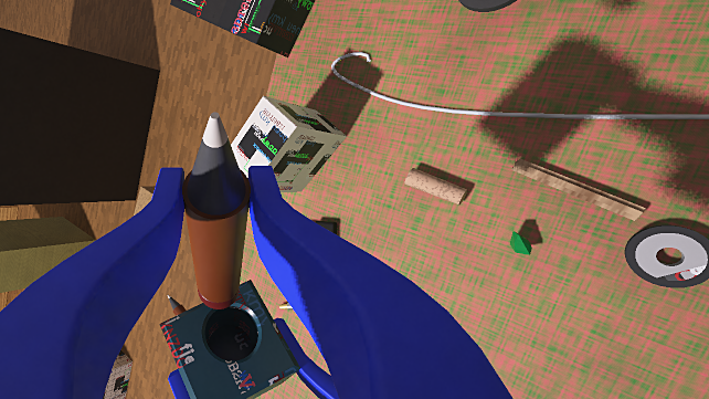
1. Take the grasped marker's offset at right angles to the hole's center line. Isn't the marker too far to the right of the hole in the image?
No

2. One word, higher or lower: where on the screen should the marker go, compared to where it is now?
lower

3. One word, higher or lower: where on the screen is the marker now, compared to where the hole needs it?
higher

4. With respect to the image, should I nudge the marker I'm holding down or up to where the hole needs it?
down
